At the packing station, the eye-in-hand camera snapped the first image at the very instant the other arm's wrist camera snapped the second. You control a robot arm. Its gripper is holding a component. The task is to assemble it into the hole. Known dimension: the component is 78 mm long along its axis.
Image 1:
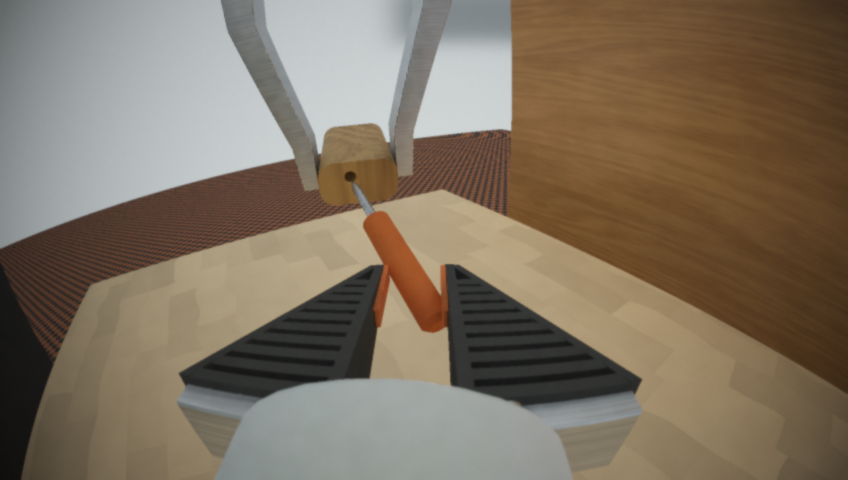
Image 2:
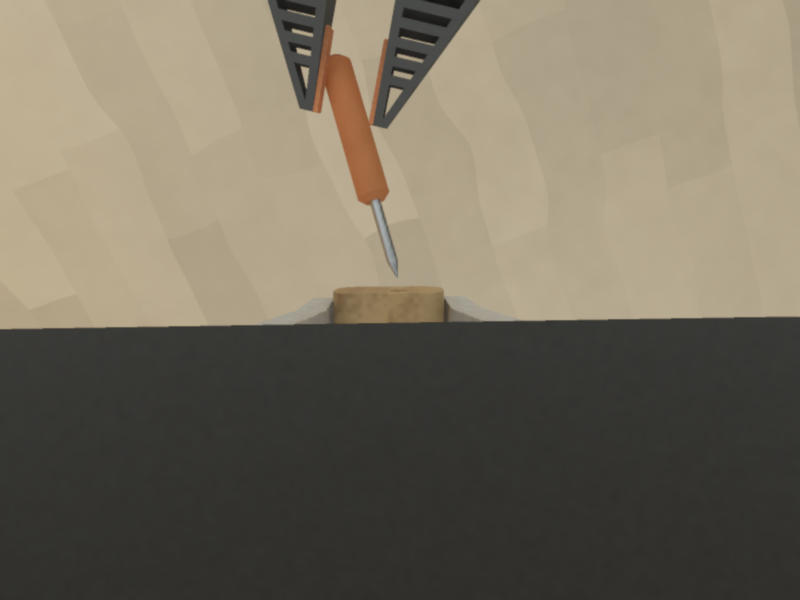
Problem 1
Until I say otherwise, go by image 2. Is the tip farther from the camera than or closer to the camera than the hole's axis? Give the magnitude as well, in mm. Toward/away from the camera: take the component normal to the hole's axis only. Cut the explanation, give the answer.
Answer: 0.0 mm
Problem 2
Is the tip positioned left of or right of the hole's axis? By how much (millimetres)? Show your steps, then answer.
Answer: Tip at [397, 277], hole at [399, 290]
Gap along the axis ≈ 4.3 mm
Pushed straight in, it lands at [397, 290]
Its miss has a component of 1.7 px left
Scale that way ≈ 3.07 px/mm
Offset = 1.7 / 3.07 = 0.6 mm
Final answer: 0.6 mm left
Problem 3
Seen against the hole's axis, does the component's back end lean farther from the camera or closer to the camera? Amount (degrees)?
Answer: 14 degrees farther
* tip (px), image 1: [351, 181]
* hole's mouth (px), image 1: [350, 177]
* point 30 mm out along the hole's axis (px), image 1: [352, 209]
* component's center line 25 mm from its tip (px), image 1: [372, 216]
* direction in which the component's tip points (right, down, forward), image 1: [-0.47, -0.67, 0.58]
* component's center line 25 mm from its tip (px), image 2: [376, 205]
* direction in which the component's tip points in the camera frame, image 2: [0.28, 0.96, -0.10]
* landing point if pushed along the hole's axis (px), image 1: [351, 177]
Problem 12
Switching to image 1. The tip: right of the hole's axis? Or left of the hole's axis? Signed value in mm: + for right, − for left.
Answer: 0.6
